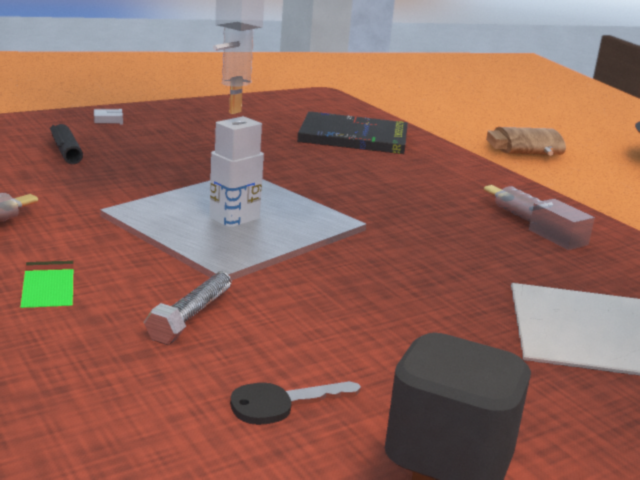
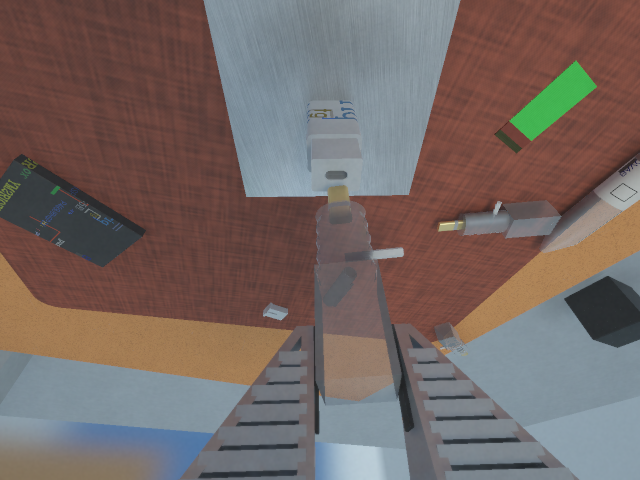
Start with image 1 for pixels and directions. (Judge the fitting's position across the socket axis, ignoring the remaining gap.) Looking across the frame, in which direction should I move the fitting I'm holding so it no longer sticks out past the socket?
To the right.
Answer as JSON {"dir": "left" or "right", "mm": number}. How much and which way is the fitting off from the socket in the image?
{"dir": "left", "mm": 2.3}
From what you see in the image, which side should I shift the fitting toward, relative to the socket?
The right
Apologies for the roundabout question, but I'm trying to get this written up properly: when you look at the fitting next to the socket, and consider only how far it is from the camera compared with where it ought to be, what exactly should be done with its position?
Move it closer to the camera
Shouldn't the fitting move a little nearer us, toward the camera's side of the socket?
Yes
